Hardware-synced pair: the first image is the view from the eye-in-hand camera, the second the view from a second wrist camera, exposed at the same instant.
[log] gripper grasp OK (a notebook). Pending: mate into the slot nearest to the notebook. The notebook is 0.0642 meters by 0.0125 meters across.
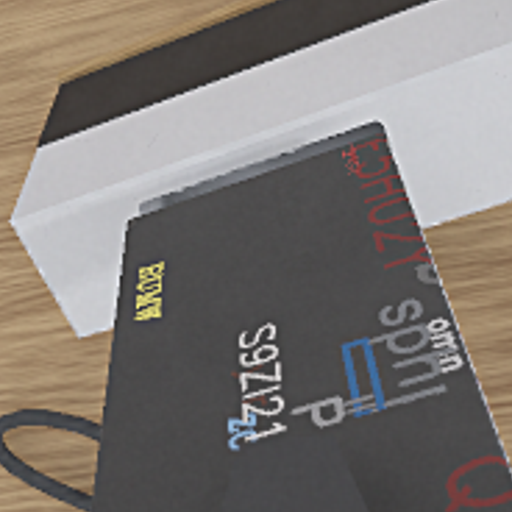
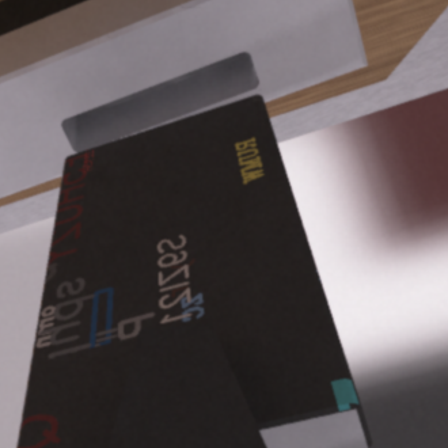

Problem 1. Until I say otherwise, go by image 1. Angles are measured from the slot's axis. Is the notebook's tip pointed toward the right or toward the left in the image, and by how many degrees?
Toward the left, 2°
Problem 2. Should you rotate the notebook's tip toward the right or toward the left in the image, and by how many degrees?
Toward the right, 2°
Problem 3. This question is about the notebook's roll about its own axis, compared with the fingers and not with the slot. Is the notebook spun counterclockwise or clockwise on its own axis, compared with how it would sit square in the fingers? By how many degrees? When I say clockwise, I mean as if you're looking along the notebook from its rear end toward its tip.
counterclockwise, 15 degrees
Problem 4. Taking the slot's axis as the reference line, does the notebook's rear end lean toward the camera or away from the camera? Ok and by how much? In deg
toward, 1 degree
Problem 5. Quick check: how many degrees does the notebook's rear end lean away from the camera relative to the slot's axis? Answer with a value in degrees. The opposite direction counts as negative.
-1
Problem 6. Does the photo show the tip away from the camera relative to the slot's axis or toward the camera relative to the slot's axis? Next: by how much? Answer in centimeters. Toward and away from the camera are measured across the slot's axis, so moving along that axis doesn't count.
toward, 0.53 cm
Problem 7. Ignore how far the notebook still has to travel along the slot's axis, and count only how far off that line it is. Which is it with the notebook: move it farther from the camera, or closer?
Move it farther from the camera, 5.3 mm.
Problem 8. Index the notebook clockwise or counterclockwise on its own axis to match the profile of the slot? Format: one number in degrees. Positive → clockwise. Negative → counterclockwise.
-1
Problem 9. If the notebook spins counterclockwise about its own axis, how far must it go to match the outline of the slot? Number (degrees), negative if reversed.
+1
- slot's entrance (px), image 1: [264, 185]
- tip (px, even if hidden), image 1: [259, 198]
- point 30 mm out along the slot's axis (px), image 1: [266, 247]
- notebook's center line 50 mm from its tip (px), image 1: [272, 320]
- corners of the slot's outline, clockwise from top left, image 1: [135, 204], [381, 118], [397, 165], [156, 246]
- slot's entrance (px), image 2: [158, 104]
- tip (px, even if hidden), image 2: [165, 141]
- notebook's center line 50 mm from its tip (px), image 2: [171, 235]
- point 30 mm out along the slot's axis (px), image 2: [164, 147]
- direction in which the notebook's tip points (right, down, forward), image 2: [0.03, -0.55, 0.84]
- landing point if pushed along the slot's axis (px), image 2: [162, 118]
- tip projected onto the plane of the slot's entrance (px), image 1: [258, 166]
